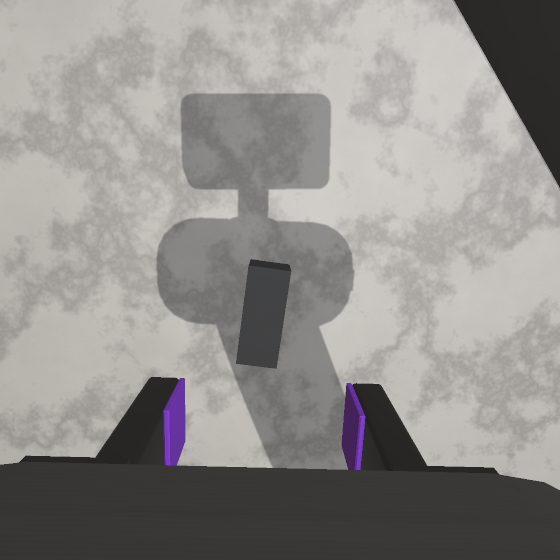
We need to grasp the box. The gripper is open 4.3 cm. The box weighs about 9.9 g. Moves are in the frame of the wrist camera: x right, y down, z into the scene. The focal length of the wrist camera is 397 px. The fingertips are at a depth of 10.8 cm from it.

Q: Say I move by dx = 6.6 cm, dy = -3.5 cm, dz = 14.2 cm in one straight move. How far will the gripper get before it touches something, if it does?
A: All the way
